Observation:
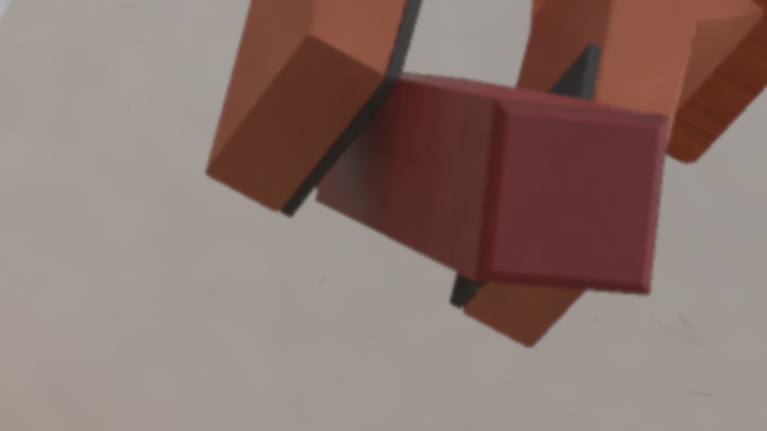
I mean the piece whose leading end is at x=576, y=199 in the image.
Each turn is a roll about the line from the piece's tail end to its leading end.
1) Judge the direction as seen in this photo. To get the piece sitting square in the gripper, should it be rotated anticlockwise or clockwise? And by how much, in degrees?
23° clockwise
